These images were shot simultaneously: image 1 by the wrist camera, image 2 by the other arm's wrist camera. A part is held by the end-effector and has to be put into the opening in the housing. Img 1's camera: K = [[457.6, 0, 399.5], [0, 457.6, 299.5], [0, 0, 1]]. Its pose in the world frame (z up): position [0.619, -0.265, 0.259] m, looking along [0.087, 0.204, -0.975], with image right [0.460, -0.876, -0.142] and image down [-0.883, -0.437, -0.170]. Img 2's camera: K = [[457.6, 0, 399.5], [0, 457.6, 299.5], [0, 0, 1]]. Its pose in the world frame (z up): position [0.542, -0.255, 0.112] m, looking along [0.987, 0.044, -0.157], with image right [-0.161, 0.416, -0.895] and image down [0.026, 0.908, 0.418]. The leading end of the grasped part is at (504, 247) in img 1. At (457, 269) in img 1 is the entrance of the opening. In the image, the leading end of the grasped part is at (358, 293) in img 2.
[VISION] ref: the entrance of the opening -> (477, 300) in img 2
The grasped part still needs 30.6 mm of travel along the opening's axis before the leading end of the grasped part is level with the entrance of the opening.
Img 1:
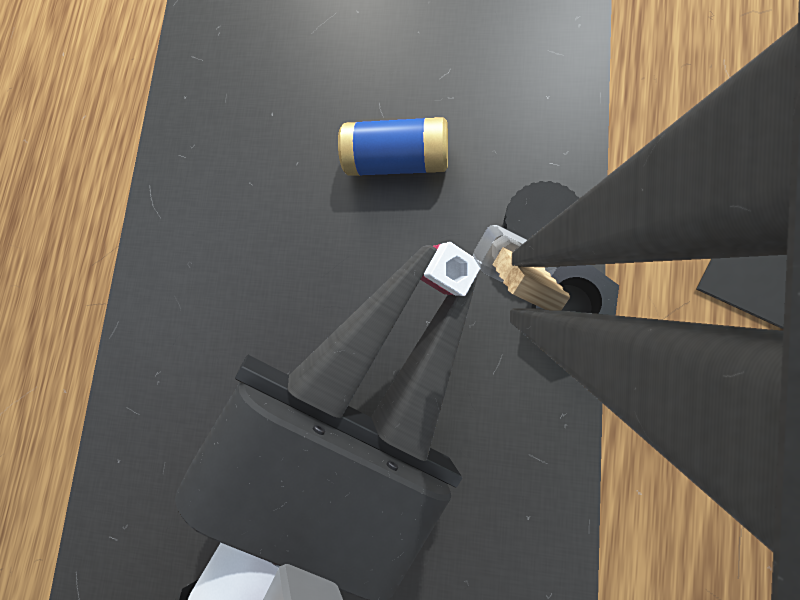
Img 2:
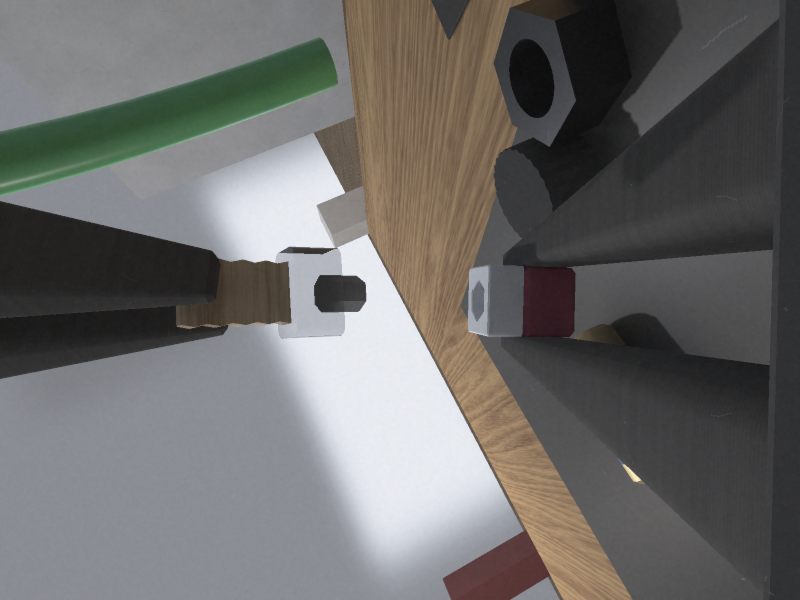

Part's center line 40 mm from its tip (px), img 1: (536, 289)
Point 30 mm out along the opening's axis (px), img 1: (489, 267)
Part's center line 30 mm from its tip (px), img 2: (246, 293)
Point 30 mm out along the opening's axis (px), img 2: (363, 297)
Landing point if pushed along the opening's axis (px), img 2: (467, 296)
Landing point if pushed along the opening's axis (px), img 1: (468, 253)
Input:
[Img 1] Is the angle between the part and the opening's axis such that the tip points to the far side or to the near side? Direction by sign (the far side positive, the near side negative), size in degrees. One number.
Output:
17
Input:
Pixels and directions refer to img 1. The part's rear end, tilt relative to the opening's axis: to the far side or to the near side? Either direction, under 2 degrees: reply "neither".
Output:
Near side
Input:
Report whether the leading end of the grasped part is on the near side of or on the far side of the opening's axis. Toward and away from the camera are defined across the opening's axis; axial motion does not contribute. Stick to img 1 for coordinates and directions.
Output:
Far side
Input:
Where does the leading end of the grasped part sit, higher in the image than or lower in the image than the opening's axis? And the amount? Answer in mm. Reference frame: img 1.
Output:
Higher, 6 mm
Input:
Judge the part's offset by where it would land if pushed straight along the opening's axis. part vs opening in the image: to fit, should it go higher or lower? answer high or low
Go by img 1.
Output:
low
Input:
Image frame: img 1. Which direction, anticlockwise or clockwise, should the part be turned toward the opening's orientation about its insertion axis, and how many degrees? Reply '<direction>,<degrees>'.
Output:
clockwise,7
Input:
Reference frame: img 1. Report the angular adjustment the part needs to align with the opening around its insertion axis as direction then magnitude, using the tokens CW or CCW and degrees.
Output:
CW 7
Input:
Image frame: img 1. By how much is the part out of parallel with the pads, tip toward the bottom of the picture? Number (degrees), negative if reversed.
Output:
-21
